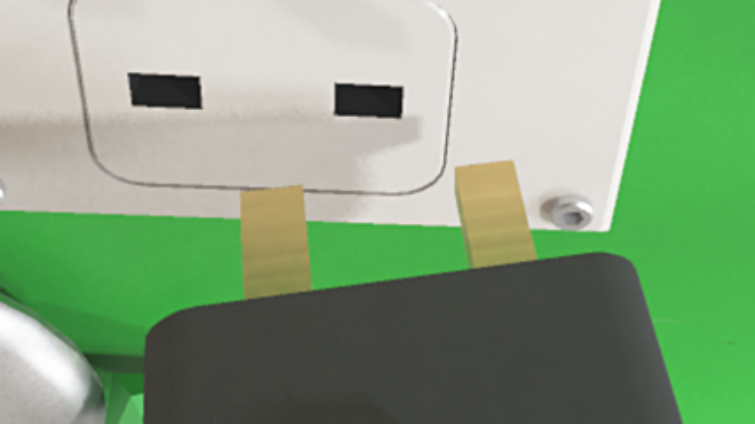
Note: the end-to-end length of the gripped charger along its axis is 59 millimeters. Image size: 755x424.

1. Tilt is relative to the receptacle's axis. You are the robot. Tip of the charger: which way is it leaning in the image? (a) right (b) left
b

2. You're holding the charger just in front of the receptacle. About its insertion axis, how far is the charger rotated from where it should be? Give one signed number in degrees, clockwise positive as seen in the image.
-3°

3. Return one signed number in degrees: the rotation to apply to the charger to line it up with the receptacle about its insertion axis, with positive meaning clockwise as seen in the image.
3

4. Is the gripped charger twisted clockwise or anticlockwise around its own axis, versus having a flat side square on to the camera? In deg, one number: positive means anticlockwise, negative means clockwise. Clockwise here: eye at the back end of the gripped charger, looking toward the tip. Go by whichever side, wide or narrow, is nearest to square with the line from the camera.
-4
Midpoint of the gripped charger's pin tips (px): [379, 184]
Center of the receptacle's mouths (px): [268, 96]
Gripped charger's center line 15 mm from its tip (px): [396, 303]
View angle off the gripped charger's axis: 50 deg
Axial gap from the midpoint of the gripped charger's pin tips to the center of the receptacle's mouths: 12 mm
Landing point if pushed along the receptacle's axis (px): [386, 103]
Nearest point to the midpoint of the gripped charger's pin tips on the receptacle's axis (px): [254, 178]
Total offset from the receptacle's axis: 13 mm
